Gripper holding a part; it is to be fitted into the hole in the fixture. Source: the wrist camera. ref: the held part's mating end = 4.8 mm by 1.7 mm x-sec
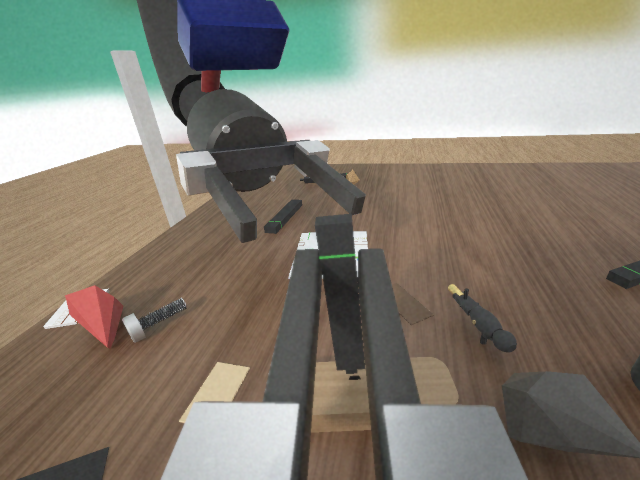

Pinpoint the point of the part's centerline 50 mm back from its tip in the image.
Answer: (340, 273)

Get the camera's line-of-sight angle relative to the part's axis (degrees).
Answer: 38°

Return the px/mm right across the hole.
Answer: 2.4

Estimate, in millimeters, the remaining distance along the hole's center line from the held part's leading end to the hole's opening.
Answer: 3.6 mm

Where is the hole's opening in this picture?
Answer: (354, 377)

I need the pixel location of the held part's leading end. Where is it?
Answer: (351, 372)

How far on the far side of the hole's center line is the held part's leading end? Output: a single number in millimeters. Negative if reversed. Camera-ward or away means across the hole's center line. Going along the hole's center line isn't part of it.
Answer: -0.1

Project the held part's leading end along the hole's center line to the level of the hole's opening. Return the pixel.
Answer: (351, 377)

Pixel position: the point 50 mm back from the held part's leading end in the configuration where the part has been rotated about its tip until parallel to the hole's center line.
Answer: (348, 272)

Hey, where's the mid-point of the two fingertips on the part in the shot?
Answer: (339, 264)

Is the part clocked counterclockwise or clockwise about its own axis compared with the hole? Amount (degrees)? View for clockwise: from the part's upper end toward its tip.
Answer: Clockwise, 2°

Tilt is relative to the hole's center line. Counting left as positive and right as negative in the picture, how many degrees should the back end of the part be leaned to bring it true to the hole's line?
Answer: -3°

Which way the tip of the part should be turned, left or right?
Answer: It should be turned to the left.

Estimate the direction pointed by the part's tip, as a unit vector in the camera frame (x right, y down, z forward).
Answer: [0.12, 0.86, 0.49]
